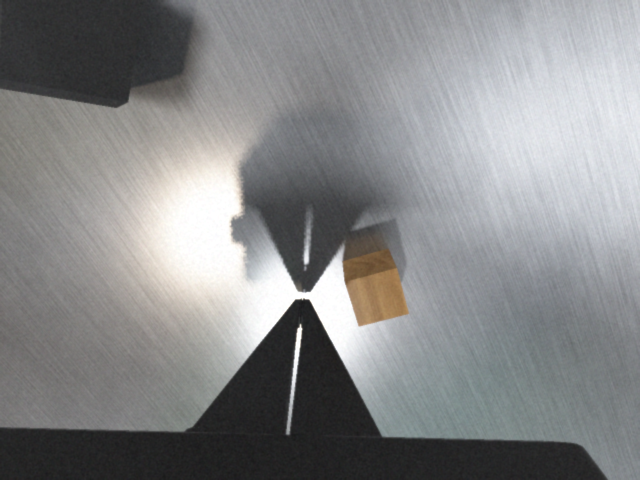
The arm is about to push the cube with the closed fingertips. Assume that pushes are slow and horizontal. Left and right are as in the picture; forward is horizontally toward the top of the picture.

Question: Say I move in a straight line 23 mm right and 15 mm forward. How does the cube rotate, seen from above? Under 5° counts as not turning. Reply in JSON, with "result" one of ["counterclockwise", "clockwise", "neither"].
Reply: {"result": "clockwise"}
